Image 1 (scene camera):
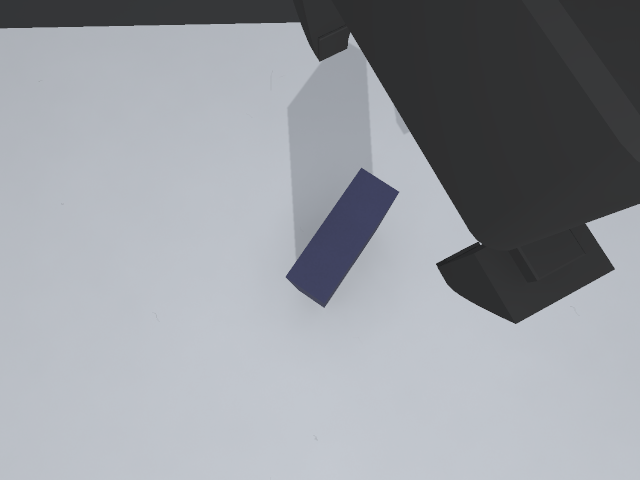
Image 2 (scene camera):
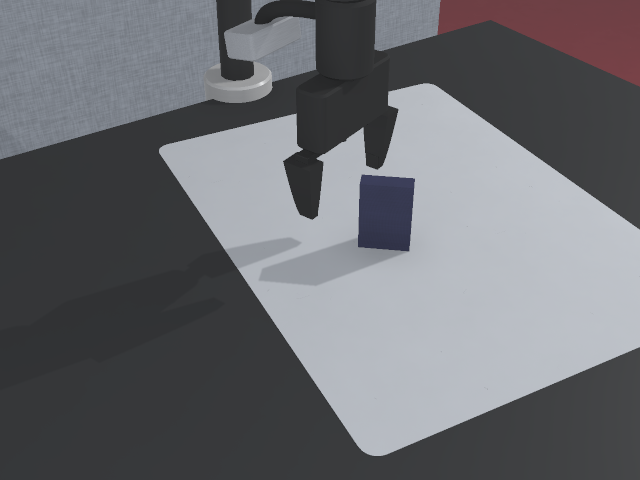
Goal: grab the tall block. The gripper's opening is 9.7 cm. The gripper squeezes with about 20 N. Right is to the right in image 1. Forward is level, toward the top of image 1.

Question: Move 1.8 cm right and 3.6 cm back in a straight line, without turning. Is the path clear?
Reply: Yes
